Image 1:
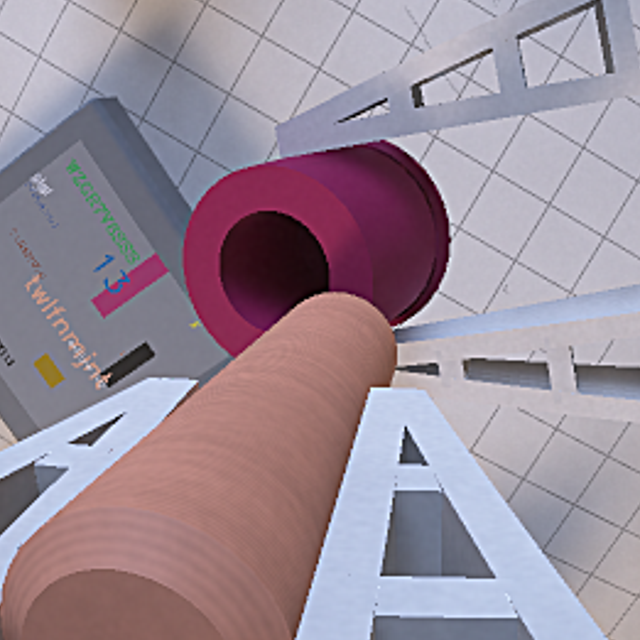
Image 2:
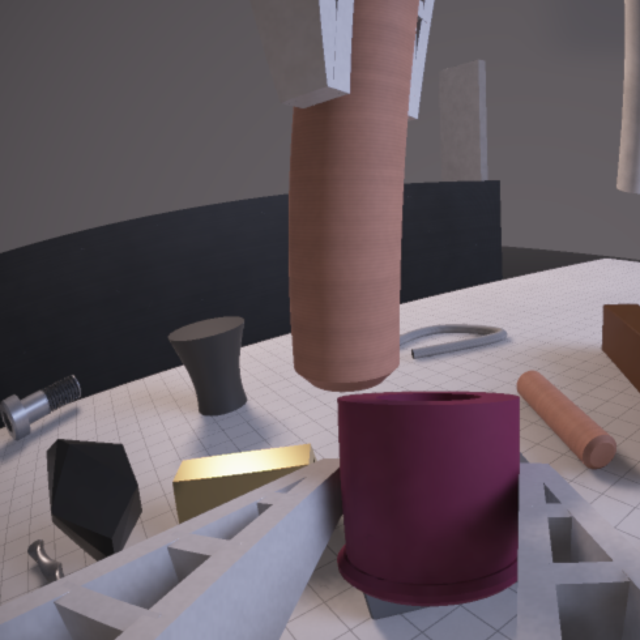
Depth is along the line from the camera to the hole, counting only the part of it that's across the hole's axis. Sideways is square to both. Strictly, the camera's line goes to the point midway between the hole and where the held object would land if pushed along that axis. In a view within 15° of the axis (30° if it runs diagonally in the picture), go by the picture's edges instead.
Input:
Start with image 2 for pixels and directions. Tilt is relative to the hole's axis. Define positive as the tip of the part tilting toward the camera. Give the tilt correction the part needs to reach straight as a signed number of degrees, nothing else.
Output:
18.6

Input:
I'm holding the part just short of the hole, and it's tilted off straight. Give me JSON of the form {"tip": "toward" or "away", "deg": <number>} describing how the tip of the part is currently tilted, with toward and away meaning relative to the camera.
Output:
{"tip": "away", "deg": 18.6}

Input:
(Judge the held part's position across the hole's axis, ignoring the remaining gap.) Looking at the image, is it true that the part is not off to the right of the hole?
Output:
Yes

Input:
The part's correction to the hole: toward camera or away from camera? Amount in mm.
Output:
Away from camera, 5.4 mm.

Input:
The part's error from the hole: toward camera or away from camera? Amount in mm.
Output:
Toward camera, 5.4 mm.

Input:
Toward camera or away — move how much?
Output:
5.4 mm away from the camera.
